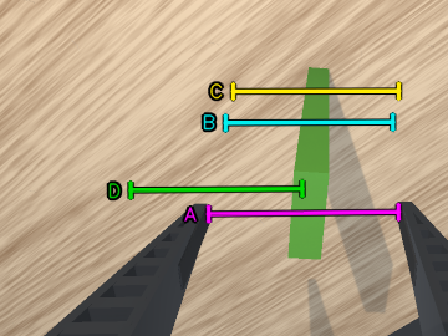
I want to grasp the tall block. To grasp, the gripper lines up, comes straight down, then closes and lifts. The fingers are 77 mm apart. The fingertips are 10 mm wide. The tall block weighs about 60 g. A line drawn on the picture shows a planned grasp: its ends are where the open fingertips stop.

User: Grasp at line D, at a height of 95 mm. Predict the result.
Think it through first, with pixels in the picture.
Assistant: Open fingertips: [130, 190] and [302, 188]
Way in: a finger hits the tall block at [299, 214].
Answer: A finger hits the tall block on the way in.
